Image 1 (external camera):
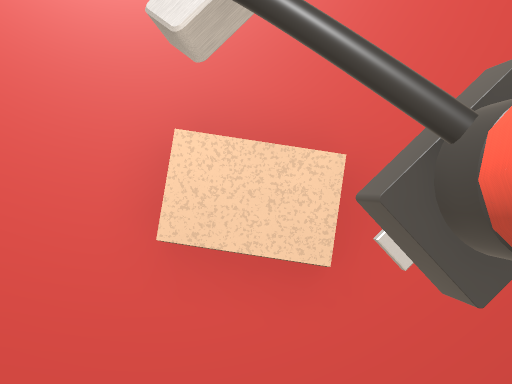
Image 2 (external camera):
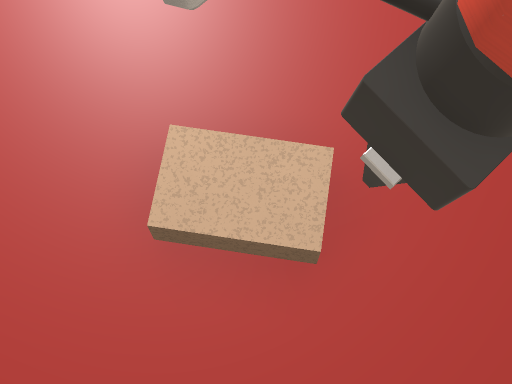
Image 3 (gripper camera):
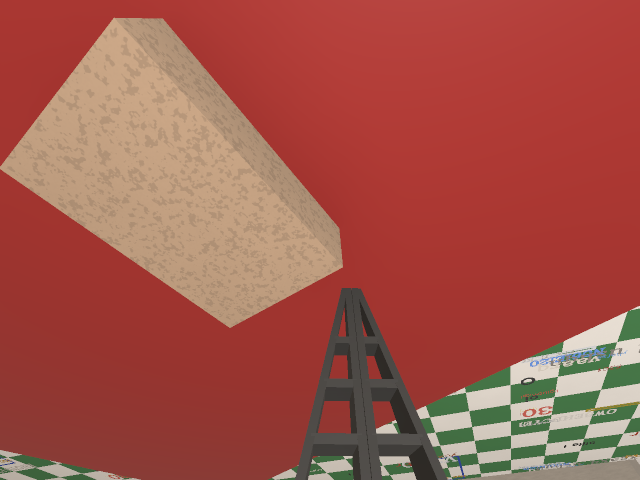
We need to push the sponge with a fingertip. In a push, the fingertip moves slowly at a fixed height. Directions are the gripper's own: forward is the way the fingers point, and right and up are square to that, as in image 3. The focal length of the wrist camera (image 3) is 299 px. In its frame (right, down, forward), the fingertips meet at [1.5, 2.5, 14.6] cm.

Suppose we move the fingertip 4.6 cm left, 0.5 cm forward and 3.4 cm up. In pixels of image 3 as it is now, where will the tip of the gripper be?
[247, 232]

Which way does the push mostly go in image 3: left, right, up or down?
left

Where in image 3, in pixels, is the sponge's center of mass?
[203, 204]

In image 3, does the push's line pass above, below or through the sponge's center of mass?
Through it

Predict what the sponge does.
It slides along with almost no turn.

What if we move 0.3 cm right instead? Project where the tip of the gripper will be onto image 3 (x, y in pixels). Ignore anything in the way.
[355, 291]

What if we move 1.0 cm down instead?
[348, 303]

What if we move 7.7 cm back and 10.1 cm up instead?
[569, 362]
